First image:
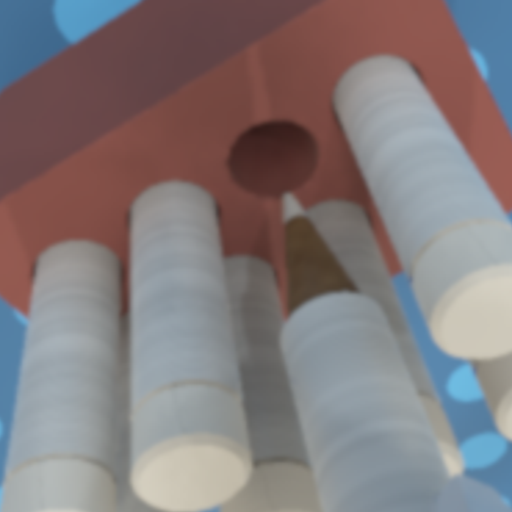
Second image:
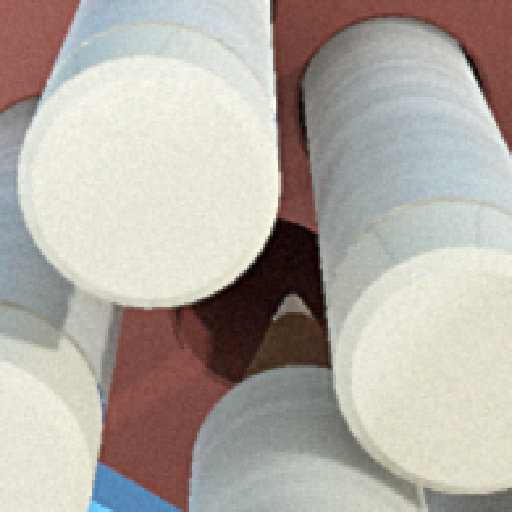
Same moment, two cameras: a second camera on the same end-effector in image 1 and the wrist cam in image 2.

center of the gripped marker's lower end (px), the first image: [288, 196]
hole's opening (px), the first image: [274, 161]
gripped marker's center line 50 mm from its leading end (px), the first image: [363, 422]
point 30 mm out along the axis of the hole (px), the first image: [302, 266]
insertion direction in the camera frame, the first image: [-0.17, -0.53, 0.83]
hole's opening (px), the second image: [264, 305]
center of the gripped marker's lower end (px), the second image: [292, 303]
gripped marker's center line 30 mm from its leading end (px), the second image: [302, 449]
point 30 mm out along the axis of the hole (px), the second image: [268, 460]
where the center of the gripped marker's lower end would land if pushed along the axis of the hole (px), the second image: [290, 275]
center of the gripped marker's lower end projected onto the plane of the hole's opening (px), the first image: [282, 176]
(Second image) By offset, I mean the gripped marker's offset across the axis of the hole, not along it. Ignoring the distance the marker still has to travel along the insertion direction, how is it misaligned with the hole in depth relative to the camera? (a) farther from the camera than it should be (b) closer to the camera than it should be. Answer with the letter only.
b
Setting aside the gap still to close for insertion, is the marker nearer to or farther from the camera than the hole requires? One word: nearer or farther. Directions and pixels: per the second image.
nearer
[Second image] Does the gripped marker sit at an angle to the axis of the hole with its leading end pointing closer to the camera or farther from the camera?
farther
